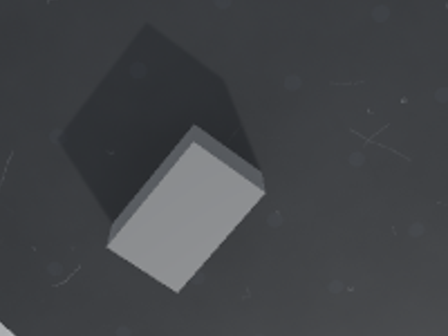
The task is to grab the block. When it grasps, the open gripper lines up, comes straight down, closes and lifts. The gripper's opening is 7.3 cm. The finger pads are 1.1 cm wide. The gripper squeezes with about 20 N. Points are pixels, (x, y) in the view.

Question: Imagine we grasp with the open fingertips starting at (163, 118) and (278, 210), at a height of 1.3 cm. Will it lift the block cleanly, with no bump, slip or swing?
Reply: Yes.
